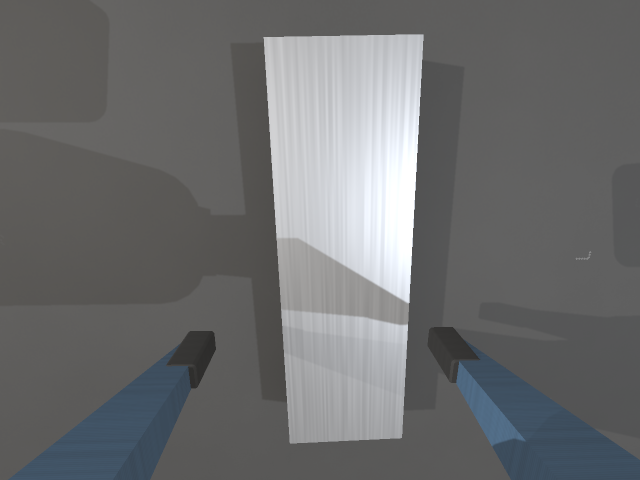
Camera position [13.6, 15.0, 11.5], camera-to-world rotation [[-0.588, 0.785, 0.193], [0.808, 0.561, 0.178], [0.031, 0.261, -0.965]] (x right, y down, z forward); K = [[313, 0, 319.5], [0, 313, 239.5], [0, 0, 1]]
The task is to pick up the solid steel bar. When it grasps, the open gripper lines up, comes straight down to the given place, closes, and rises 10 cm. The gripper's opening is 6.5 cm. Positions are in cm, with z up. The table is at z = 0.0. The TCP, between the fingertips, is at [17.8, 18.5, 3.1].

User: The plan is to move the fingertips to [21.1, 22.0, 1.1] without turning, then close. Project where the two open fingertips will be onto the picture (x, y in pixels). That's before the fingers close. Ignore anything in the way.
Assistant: [262, 414] and [421, 411]

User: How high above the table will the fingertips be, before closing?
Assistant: 1.1 cm

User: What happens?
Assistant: It swings in the fingers, since they grip too far from its center of mass.

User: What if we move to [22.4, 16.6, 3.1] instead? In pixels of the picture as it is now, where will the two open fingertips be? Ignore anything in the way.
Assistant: [88, 415] and [291, 410]

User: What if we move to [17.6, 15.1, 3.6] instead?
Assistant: [100, 283] and [343, 280]

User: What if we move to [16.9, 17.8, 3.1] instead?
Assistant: [210, 307] and [429, 304]
